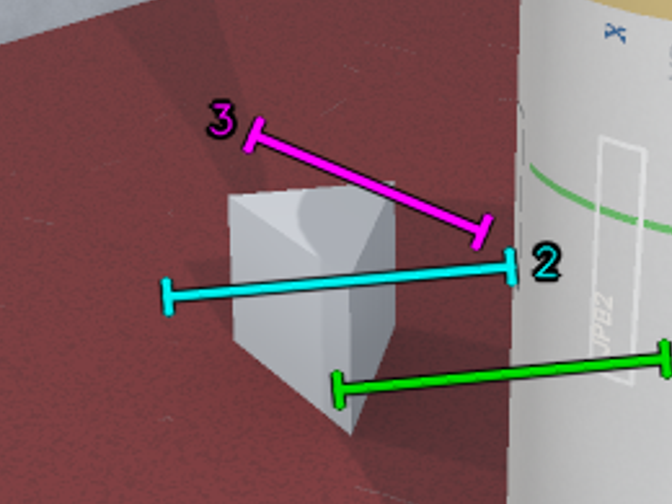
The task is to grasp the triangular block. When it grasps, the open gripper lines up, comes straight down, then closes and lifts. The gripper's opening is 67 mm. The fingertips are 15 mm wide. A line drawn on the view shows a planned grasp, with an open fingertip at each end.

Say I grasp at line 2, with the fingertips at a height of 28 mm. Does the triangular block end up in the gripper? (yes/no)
yes
